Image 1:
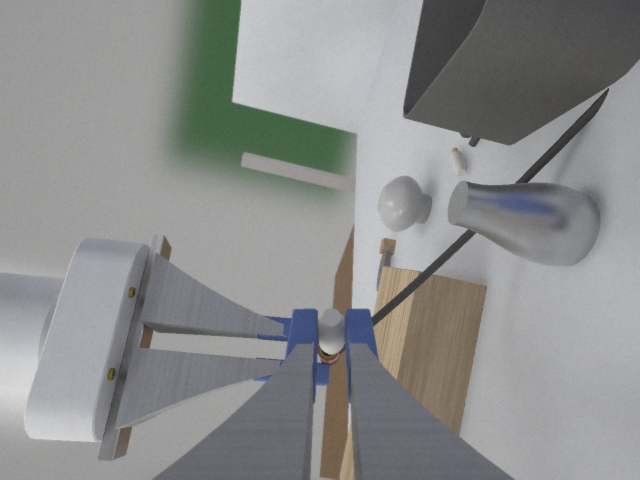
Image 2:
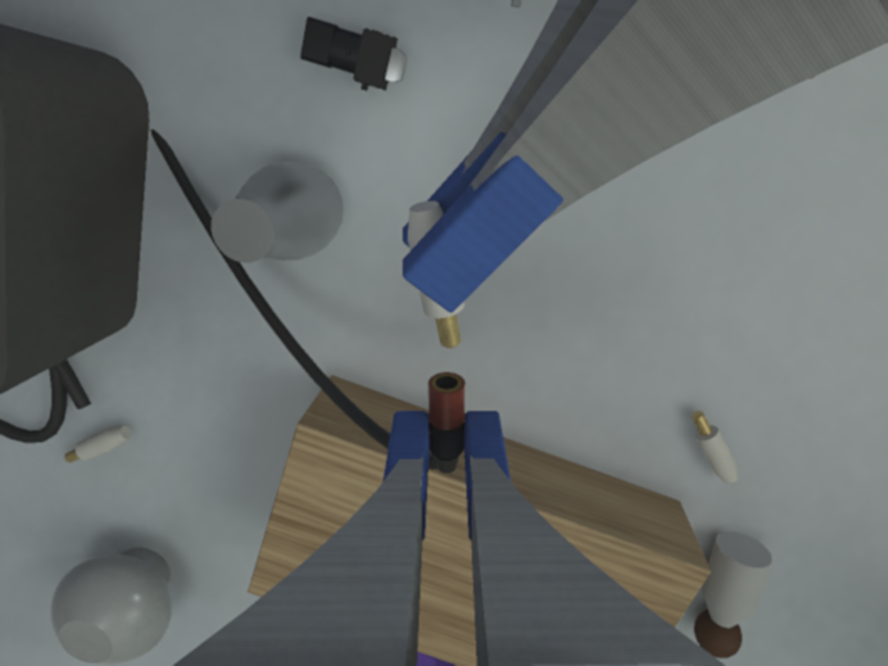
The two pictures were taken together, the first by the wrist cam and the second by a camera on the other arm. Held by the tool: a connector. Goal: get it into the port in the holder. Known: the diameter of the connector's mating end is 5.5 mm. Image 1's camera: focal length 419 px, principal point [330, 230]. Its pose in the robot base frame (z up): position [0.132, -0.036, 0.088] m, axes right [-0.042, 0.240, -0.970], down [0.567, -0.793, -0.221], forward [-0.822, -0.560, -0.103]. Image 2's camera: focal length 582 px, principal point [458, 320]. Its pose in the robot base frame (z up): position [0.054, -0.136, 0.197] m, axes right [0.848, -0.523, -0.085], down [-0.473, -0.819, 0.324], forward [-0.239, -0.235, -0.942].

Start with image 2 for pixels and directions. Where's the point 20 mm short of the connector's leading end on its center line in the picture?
[437, 275]
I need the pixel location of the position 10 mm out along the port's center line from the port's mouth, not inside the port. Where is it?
[446, 351]
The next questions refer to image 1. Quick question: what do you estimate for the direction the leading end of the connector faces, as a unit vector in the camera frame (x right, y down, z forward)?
[0.01, 0.54, 0.84]
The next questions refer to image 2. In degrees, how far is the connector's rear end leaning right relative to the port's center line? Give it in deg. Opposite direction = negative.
-10
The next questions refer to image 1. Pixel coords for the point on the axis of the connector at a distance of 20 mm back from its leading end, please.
[331, 333]
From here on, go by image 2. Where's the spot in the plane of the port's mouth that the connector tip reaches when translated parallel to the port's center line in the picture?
[451, 378]
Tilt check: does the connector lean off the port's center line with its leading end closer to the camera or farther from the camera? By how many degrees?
0°
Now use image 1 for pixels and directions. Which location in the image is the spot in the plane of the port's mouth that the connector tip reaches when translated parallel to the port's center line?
[332, 352]
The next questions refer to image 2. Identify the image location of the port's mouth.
[446, 382]
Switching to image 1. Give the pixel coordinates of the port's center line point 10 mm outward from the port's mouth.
[327, 346]
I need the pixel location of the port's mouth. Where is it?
[328, 349]
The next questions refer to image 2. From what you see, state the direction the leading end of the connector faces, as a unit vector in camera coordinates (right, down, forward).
[0.16, 0.85, 0.50]
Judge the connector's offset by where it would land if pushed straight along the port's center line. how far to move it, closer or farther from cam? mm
closer, 1.8 mm
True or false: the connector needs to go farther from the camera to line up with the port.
False
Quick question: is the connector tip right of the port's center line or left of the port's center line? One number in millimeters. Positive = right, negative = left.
1.2
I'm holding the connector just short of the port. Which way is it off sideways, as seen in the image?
Right.
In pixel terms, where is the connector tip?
[451, 344]
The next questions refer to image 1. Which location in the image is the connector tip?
[331, 349]
